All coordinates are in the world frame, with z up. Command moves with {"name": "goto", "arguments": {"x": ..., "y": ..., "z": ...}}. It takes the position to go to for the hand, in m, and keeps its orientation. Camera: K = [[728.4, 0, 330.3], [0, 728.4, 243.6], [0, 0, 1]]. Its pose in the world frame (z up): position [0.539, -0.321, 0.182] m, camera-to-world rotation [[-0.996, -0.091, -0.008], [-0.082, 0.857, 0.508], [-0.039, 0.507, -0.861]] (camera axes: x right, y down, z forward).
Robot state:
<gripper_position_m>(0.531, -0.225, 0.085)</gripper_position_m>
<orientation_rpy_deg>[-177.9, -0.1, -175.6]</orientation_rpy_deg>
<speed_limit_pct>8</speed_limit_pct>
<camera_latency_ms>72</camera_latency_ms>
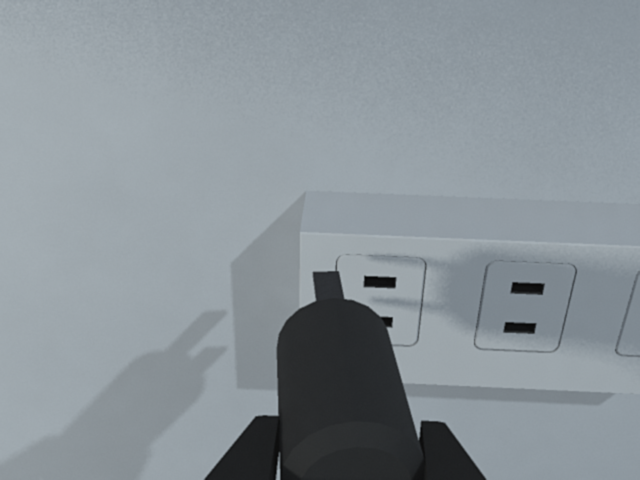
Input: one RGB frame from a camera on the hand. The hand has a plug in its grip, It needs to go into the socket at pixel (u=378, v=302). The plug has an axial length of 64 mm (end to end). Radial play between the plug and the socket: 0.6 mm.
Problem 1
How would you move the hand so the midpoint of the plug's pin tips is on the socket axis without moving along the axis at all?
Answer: {"name": "goto", "arguments": {"x": 0.517, "y": -0.216, "z": 0.085}}
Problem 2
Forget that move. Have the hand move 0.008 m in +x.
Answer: {"name": "goto", "arguments": {"x": 0.539, "y": -0.225, "z": 0.085}}
